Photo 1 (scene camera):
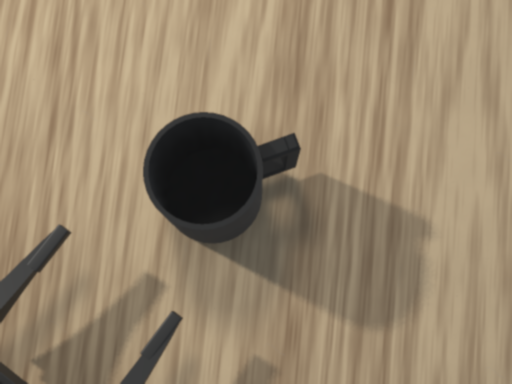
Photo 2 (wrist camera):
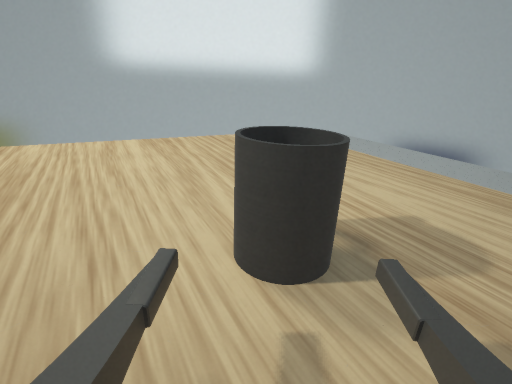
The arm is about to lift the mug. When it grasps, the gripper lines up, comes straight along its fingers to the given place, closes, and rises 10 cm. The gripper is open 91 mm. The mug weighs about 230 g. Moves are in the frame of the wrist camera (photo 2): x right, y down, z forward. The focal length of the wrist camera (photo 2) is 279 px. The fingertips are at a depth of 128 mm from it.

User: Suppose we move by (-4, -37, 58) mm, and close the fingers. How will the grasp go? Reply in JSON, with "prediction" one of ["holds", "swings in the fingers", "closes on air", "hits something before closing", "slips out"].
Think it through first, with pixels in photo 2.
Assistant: Open fingertips: (196, 182) and (333, 188)
Their height above the table: 64 mm
Way in: a finger hits the mug at (336, 186).
Answer: {"prediction": "hits something before closing"}
